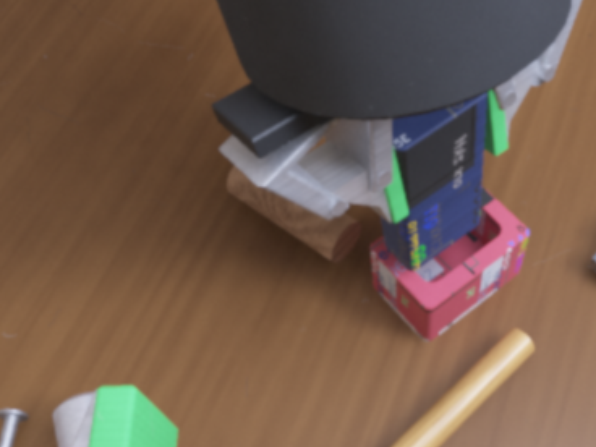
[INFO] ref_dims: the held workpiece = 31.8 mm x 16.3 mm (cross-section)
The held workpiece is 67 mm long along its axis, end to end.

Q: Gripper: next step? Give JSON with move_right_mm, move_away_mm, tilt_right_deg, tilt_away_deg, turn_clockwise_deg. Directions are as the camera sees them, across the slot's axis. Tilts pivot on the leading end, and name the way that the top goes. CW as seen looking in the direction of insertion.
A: {"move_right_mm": 6.4, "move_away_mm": -0.2, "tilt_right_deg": 3, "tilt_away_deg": 1, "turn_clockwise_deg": -1}
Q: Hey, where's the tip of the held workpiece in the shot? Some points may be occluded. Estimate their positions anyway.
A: (432, 233)
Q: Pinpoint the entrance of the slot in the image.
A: (450, 239)
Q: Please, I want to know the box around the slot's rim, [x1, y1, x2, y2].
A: [393, 194, 506, 287]
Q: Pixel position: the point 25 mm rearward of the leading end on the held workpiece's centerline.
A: (430, 191)
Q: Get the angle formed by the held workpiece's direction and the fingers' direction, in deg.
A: 14.6
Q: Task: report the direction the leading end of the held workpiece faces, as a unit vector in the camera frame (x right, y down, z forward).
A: [0.04, 0.46, 0.89]
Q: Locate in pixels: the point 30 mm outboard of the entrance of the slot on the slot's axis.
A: (455, 189)
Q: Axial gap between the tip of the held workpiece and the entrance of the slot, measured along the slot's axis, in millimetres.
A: 2.9 mm
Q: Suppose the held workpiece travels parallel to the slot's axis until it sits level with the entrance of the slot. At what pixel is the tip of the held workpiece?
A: (432, 237)
